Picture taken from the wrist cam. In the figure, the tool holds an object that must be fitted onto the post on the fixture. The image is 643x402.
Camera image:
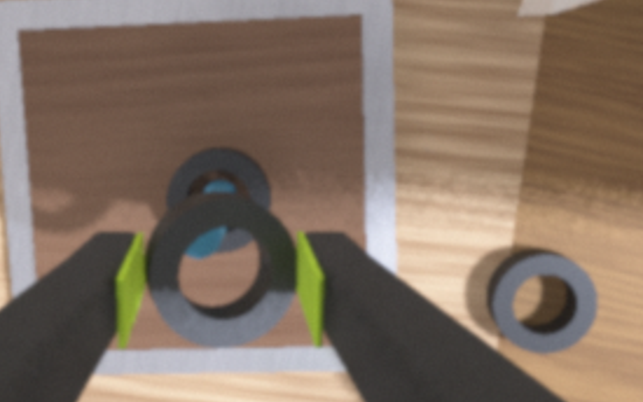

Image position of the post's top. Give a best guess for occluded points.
(198, 238)

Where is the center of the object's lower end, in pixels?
(215, 262)

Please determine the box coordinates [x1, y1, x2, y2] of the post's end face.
[182, 223, 213, 253]

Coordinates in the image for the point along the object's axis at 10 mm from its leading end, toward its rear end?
(226, 274)

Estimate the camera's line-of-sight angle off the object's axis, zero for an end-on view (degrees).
18°

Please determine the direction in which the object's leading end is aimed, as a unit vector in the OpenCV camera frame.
[-0.23, -0.14, 0.96]

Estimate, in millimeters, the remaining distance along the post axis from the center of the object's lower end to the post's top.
Can't tell exactly when looking along the axis: roughly 7 to 27 mm. A side view would settle it.

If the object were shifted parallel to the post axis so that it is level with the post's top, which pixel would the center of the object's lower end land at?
(220, 248)

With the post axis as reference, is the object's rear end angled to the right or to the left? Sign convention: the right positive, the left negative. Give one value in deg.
17

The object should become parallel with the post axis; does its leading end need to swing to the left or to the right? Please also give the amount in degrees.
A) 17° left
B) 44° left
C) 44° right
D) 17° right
D

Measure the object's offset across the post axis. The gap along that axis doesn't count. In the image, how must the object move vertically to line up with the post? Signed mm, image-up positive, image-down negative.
+2 mm

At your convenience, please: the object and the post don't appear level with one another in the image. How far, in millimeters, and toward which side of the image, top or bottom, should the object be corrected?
Toward the top, 2 mm
